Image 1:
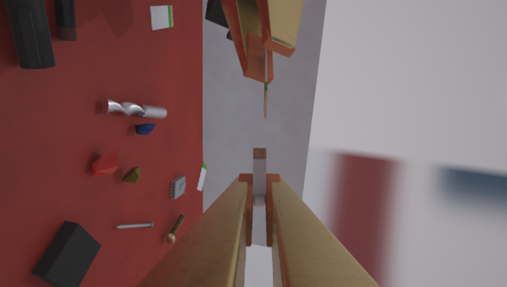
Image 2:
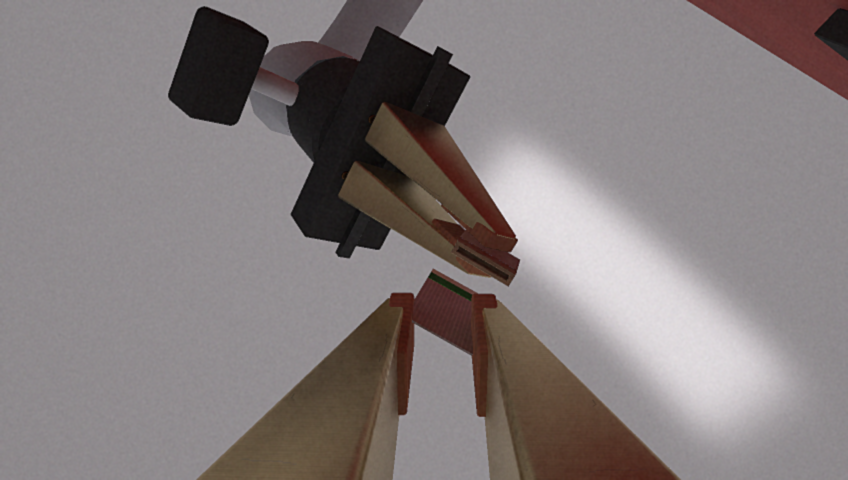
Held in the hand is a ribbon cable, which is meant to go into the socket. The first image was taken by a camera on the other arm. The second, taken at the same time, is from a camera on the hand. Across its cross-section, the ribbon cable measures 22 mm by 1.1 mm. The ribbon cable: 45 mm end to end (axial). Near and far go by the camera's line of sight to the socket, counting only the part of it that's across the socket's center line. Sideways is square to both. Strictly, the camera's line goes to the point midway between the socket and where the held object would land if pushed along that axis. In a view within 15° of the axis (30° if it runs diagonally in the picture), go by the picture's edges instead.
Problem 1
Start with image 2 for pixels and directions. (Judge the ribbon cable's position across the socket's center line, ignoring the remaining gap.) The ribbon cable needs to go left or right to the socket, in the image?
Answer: Right

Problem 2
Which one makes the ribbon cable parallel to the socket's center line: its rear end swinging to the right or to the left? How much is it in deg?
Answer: 3° left

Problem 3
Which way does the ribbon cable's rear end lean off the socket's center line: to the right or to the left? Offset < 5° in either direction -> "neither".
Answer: neither

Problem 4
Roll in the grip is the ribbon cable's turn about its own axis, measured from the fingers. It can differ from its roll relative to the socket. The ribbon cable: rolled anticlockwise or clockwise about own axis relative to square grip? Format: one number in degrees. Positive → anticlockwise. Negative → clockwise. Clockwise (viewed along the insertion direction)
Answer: -27

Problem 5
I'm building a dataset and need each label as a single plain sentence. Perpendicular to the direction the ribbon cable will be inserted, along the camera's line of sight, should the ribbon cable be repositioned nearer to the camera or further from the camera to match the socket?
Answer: It should be repositioned nearer to the camera.

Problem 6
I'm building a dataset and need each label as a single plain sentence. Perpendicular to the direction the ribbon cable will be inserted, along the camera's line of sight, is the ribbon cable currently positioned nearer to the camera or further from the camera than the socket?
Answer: It is positioned further from the camera.

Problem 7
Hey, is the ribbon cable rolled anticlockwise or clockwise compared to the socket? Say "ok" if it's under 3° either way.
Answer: ok
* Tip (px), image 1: (265, 108)
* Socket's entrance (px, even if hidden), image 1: (259, 156)
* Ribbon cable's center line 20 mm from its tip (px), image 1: (265, 78)
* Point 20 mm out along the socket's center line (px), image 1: (260, 122)
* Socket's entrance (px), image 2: (482, 263)
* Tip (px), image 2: (459, 284)
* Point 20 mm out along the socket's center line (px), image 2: (475, 277)
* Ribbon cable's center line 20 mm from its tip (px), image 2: (450, 304)
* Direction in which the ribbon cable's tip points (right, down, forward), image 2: [0.19, -0.23, 0.95]
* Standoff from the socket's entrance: 26.5 mm
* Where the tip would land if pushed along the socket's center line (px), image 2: (470, 264)
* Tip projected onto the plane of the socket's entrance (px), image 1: (265, 154)

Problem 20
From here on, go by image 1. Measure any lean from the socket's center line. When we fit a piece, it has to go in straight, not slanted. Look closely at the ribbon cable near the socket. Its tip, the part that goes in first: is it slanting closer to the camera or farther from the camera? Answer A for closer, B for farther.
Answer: A

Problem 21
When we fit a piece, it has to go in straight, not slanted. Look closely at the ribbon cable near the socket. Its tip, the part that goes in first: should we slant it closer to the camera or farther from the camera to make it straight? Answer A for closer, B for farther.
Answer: B
